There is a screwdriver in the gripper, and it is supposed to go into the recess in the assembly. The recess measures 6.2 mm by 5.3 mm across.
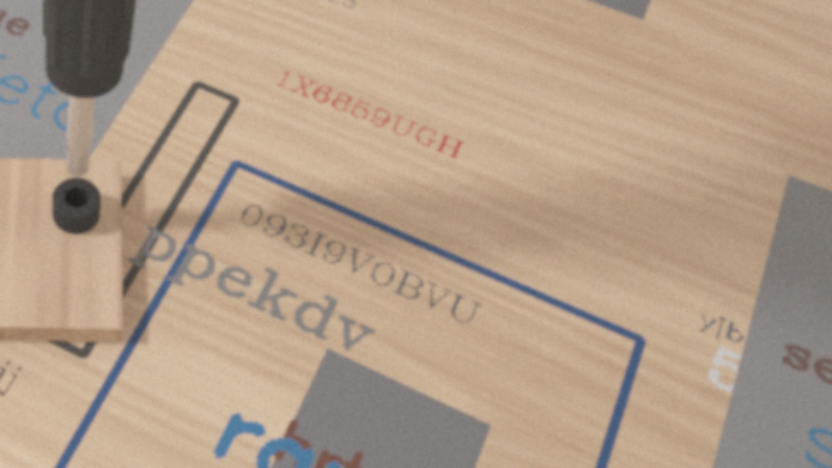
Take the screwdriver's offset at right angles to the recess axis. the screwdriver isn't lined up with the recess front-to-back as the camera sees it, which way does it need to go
forward, toward the camera

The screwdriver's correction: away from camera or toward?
Toward the camera.

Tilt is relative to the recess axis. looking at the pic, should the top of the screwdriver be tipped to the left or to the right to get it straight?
left

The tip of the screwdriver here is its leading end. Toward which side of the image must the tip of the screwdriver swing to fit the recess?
Right

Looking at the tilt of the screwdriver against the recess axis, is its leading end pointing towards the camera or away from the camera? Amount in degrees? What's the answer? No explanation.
Towards, 0.6 deg
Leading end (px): x=77, y=168
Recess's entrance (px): x=76, y=196
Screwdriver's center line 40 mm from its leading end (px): x=85, y=46
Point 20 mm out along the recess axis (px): x=77, y=145
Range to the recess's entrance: 23.2 cm
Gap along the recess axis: 6.5 mm
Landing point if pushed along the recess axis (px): x=77, y=184
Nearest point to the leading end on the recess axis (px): x=76, y=181
